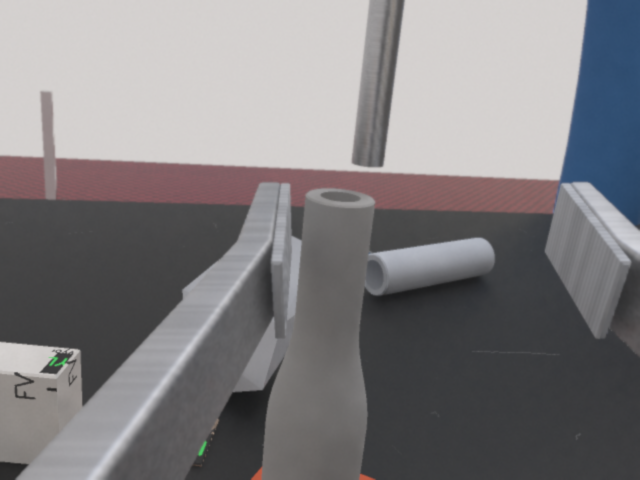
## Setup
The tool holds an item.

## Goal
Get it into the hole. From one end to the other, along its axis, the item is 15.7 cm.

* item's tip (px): [367, 164]
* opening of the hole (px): [340, 196]
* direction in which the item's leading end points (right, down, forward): [-0.09, 0.95, 0.31]
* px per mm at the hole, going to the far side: 1.1
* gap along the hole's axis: 7 mm
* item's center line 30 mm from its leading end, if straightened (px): [383, 27]
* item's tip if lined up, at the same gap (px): [343, 167]
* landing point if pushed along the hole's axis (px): [363, 192]

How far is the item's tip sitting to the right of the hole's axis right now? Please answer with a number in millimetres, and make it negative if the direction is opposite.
5

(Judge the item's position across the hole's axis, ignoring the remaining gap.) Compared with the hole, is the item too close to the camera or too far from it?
Too far

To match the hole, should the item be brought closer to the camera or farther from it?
Closer

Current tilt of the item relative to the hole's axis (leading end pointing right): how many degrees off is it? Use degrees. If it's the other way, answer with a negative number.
0
